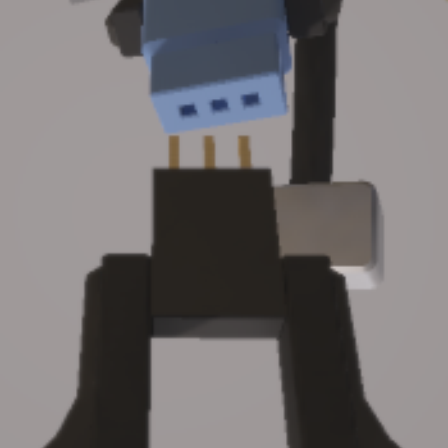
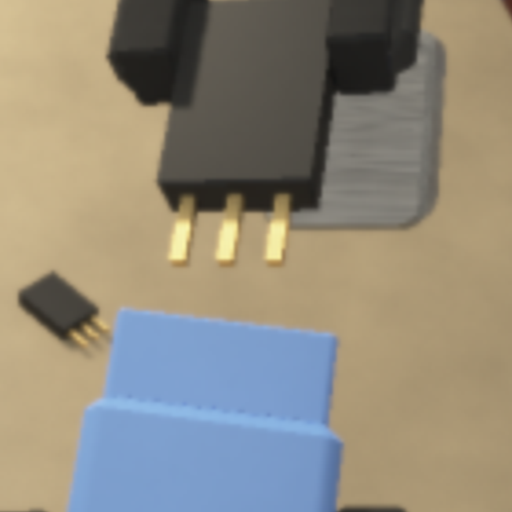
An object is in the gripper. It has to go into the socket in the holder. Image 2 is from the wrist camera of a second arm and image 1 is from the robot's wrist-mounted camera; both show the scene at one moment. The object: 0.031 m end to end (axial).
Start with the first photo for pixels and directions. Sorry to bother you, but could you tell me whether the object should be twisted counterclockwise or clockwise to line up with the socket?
Counterclockwise
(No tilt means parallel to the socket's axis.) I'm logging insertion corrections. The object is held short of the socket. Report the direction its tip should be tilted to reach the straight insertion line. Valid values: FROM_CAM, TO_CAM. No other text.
TO_CAM
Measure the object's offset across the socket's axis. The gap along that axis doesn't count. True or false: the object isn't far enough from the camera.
True
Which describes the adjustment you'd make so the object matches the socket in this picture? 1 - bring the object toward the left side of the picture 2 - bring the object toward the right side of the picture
2
